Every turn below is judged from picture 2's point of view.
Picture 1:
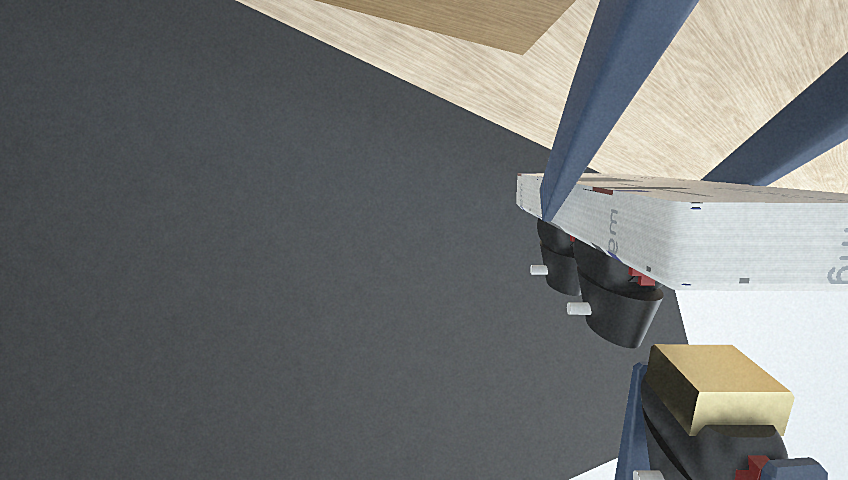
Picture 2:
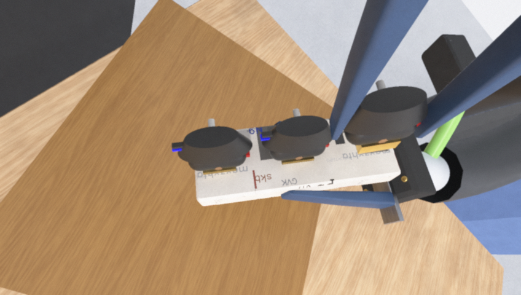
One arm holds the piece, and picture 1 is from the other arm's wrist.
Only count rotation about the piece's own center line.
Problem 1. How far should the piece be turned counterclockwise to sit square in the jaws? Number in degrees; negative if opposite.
-6

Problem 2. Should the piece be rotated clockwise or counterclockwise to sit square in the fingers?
clockwise
